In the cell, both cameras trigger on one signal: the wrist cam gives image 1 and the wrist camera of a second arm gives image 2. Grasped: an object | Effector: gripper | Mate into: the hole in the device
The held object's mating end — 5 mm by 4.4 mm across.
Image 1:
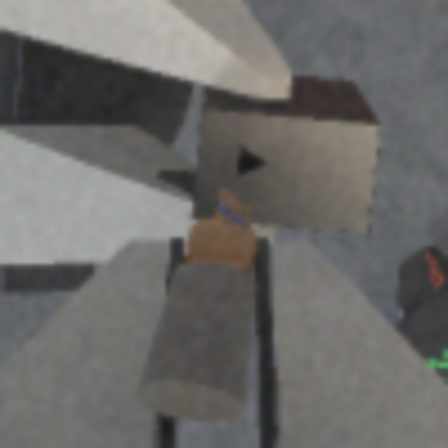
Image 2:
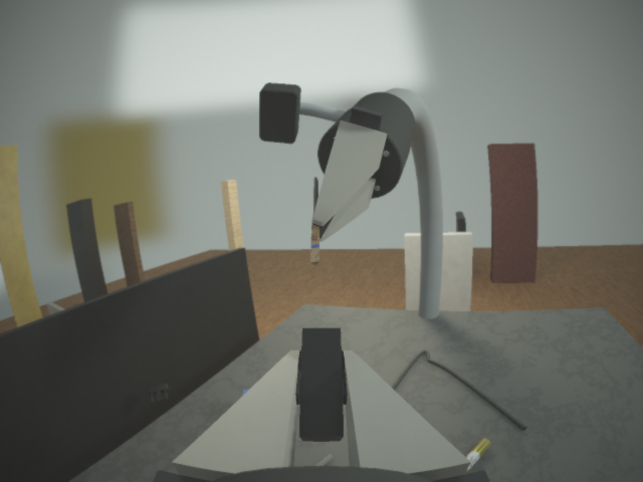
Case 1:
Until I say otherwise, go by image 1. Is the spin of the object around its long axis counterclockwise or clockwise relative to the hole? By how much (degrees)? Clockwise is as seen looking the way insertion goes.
Can't tell exactly from this view: somewhere between 18.0° clockwise and 14.0° counterclockwise. A closer look or another angle would help.
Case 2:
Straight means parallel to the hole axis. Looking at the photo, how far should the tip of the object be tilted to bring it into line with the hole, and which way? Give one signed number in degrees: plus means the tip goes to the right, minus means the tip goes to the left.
-2.3°
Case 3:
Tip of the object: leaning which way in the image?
Right
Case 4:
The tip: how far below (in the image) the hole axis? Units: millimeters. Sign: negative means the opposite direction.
-2.6
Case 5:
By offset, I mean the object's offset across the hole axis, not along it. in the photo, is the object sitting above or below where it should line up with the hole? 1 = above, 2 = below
1
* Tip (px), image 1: (229, 205)
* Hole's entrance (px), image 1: (248, 161)
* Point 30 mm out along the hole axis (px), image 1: (250, 204)
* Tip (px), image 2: (315, 263)
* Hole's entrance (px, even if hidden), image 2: (319, 334)
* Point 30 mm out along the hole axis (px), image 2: (319, 284)
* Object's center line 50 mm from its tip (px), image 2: (315, 201)
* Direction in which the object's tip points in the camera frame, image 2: [0.00, 0.77, -0.63]
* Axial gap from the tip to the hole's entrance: 42.1 mm
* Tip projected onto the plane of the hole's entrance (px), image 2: (314, 332)
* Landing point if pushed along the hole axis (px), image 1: (230, 145)
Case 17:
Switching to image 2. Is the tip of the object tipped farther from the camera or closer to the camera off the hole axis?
Farther
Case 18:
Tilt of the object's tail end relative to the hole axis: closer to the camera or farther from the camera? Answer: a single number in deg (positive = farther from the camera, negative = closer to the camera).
-2.3
